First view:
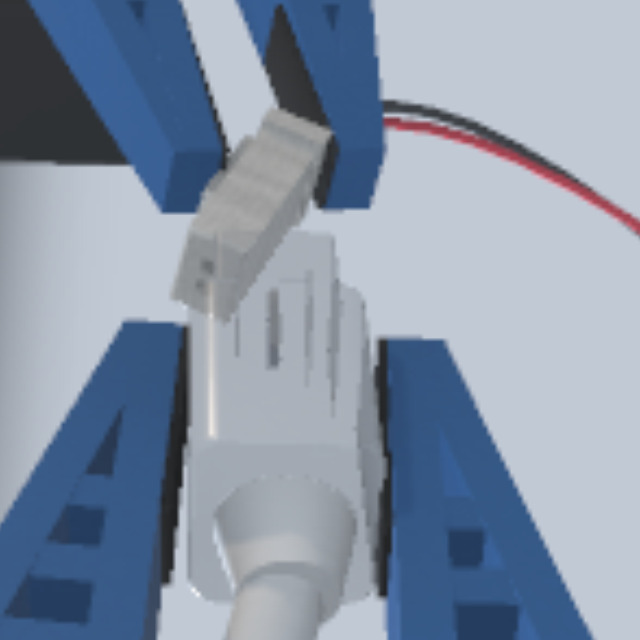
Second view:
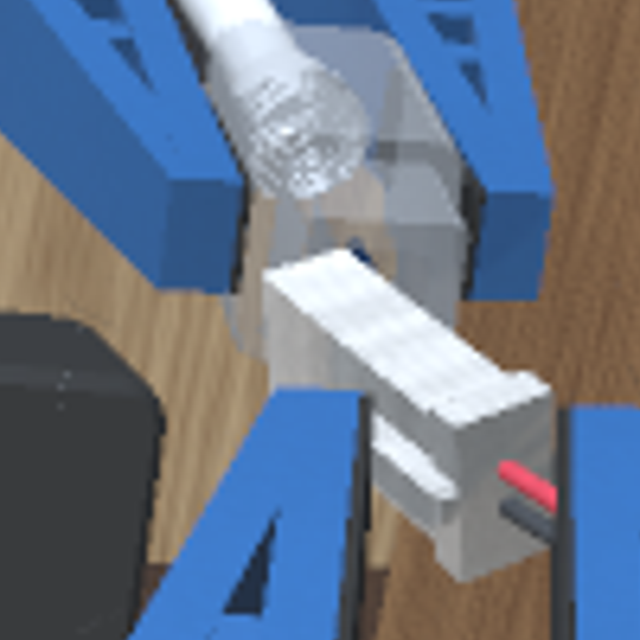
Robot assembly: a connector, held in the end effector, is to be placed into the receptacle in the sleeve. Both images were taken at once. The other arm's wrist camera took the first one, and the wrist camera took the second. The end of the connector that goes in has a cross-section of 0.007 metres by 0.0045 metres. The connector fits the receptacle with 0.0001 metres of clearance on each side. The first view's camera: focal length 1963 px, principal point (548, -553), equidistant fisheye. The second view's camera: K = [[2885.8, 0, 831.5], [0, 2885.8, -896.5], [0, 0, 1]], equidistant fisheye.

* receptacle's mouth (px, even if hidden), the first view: (271, 293)
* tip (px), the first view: (206, 277)
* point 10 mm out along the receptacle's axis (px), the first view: (268, 214)
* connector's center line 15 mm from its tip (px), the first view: (280, 173)
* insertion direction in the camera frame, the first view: [0.15, 0.19, -0.97]
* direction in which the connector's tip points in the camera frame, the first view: [-0.23, 0.17, -0.96]
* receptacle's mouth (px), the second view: (376, 317)
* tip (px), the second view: (303, 320)
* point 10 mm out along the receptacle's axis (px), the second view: (418, 411)
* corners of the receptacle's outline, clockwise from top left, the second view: (338, 249), (433, 255), (414, 383), (320, 379)
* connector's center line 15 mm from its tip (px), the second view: (481, 467)
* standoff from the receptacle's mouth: 3.5 mm
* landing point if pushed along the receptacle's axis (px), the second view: (291, 289)
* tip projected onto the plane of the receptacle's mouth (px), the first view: (206, 306)
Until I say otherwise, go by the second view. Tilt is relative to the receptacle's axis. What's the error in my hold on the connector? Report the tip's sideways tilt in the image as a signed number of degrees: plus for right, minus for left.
-18.8°
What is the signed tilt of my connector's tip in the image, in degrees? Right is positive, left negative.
-18.8°
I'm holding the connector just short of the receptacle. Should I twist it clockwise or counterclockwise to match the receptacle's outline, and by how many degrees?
Clockwise, 11.9 degrees.
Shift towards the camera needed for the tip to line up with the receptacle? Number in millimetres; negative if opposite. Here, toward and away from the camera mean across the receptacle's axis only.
-3.2
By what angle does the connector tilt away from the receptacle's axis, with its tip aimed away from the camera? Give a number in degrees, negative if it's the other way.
-11.0
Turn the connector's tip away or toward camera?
away
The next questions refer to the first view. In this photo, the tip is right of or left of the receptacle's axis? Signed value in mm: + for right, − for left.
-4.5
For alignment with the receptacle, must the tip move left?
no
